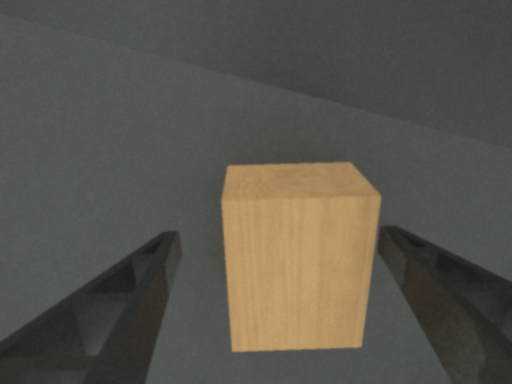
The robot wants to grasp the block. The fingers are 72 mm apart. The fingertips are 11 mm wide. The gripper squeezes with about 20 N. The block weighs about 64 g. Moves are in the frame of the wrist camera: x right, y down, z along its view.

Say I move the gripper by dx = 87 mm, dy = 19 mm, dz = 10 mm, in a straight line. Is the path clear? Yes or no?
No
